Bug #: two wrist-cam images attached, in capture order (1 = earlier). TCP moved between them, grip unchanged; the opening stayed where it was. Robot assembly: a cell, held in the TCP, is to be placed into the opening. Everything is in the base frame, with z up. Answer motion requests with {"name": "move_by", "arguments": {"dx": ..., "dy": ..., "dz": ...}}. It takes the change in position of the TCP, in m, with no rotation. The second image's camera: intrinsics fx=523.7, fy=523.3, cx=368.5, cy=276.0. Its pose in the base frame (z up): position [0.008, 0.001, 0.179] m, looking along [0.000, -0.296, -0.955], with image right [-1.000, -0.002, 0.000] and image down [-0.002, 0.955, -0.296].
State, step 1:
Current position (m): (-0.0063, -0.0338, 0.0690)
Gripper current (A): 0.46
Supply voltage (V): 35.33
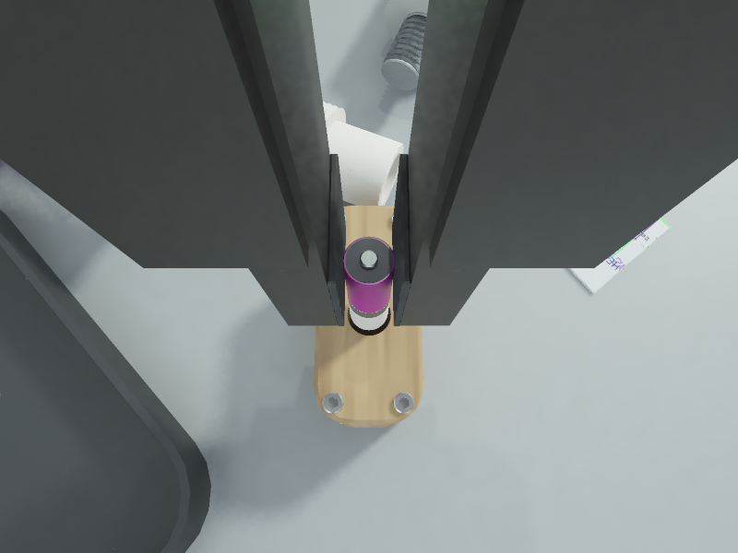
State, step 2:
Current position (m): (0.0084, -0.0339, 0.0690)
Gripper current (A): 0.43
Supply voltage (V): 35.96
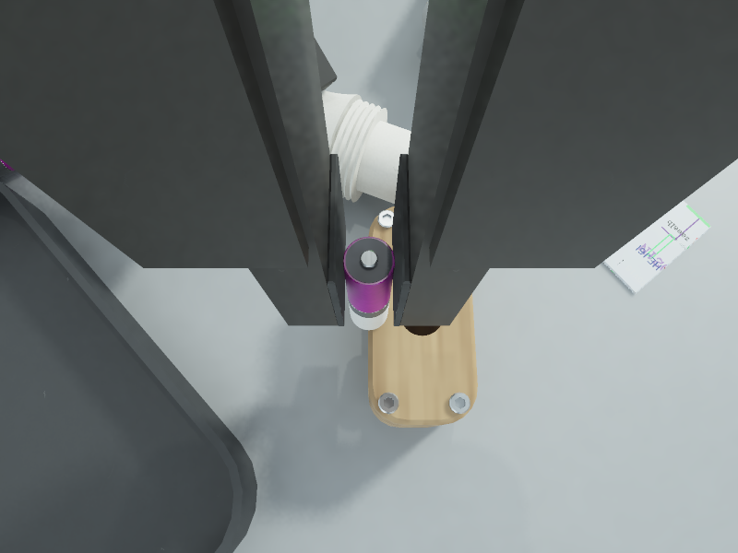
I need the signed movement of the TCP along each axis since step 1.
(0.0147, -0.0001, 0.0000)
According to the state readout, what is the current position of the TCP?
(0.0084, -0.0339, 0.0690)
